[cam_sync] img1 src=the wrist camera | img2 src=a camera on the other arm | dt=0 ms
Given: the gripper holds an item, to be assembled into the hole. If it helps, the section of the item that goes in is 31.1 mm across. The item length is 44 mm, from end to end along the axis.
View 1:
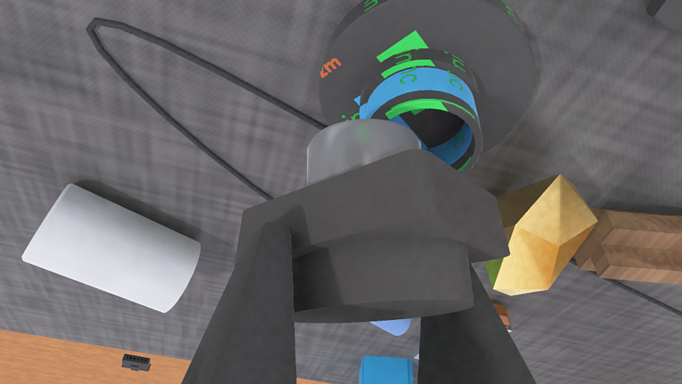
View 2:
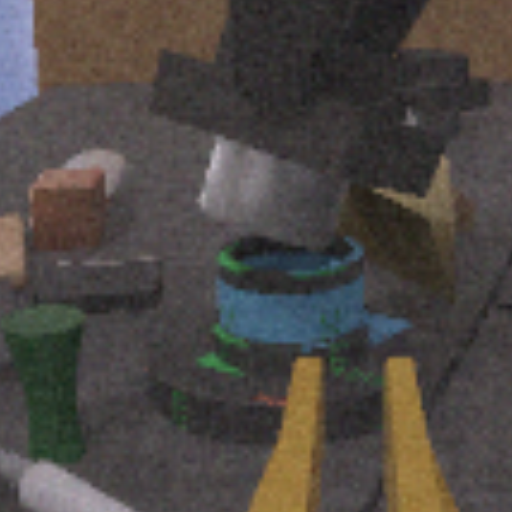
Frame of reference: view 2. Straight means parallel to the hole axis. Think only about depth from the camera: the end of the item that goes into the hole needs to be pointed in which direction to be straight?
Away from the camera
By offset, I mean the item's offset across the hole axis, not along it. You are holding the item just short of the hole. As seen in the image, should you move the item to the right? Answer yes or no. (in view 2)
Yes
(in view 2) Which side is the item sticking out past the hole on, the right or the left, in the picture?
left
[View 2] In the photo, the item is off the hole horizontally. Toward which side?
The left side
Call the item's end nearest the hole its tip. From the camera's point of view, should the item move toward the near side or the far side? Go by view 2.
Toward the far side.
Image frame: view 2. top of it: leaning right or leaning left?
right
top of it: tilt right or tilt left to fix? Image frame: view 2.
left
